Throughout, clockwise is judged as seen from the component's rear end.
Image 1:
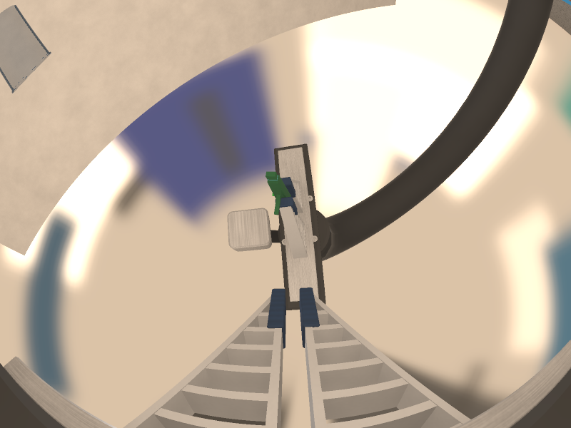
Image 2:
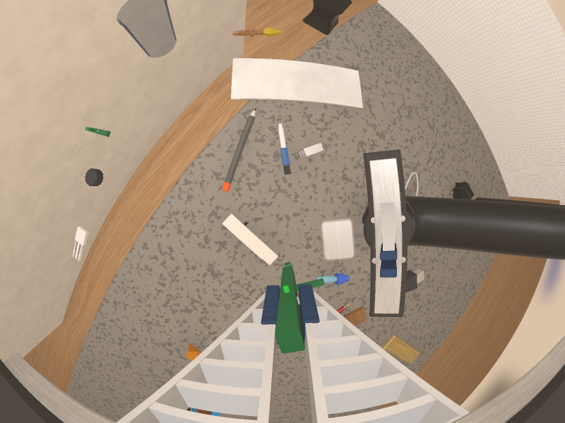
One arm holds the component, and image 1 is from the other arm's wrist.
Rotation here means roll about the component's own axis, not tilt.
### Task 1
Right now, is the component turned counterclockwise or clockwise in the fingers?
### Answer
counterclockwise
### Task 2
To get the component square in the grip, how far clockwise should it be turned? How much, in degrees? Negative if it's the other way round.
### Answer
12
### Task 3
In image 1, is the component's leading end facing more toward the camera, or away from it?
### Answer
toward
